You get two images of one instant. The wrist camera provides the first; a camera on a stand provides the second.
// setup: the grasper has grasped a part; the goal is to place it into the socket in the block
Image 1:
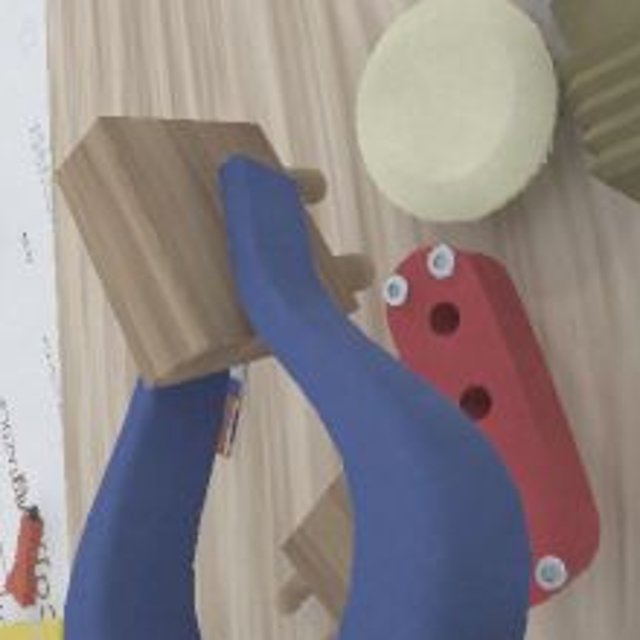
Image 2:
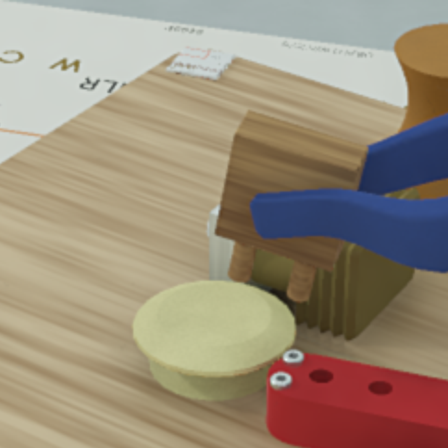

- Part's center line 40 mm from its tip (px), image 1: (175, 245)
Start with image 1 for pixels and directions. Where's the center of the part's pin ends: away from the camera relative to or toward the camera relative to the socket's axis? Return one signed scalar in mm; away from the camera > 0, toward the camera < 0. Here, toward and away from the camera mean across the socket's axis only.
13
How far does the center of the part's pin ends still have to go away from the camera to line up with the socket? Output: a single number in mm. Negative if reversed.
-13
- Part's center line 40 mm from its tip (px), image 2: (295, 169)
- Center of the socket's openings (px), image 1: (460, 360)
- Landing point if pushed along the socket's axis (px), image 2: (266, 364)
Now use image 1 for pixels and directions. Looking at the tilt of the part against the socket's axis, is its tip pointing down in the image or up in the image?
Up
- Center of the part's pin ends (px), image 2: (268, 286)
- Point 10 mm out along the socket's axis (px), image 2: (352, 353)
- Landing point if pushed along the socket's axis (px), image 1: (415, 242)
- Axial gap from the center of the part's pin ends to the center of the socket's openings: 27 mm
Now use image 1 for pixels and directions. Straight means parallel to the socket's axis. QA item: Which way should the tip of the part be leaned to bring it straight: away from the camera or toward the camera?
The tip should be leaned 3.8° toward the camera.
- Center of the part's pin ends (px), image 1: (337, 227)
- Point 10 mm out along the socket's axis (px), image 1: (435, 361)
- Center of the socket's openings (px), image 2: (350, 382)
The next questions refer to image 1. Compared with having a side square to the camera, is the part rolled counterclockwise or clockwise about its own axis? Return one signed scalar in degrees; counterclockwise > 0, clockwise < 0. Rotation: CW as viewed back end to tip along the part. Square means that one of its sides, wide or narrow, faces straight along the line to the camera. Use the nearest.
27.3
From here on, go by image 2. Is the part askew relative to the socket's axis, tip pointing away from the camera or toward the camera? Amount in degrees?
Away, 4.4°
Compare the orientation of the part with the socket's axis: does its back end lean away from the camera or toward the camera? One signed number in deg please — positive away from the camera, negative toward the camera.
-4.4
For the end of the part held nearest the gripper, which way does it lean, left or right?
right
